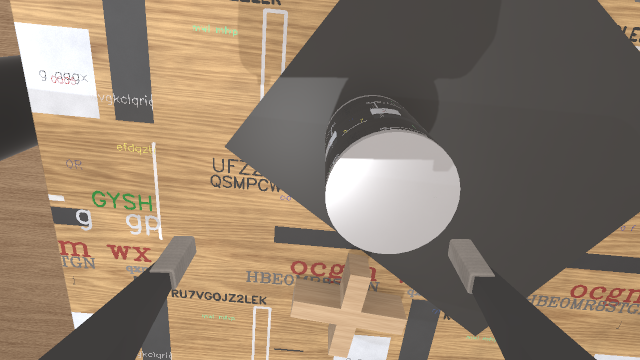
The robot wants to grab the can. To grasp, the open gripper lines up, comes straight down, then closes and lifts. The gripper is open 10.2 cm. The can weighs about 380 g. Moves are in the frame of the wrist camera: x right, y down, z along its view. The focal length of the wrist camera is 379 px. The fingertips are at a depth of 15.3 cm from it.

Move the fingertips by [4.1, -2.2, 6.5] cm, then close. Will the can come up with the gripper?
Yes

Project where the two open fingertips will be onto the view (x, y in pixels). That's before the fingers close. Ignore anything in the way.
[304, 187] and [481, 188]

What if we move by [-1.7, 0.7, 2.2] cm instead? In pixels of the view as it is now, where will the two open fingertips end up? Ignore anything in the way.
[174, 251] and [395, 253]

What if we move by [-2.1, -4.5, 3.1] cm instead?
[173, 140] and [383, 143]
